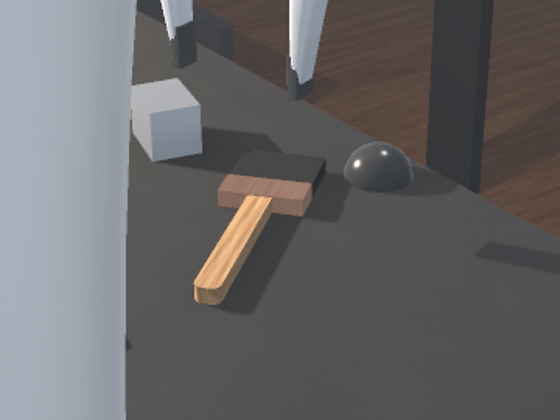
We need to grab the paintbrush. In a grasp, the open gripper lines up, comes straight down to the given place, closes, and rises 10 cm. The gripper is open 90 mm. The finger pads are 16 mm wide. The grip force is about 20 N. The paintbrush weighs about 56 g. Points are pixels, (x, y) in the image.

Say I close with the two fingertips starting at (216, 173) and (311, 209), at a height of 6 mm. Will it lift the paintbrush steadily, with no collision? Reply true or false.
true
